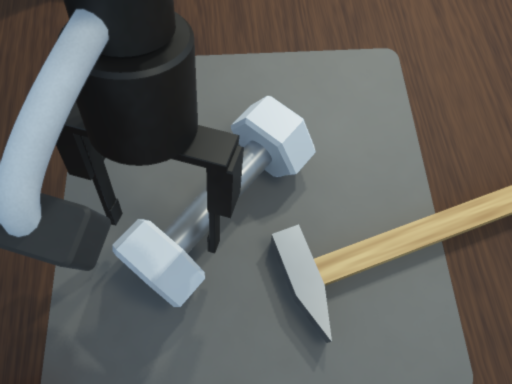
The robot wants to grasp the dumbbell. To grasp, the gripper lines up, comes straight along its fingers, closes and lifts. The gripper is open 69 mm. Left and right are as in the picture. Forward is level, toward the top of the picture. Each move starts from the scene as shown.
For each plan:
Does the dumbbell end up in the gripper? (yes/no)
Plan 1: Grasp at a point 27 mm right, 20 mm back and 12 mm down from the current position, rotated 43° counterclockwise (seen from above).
no
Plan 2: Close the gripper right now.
no
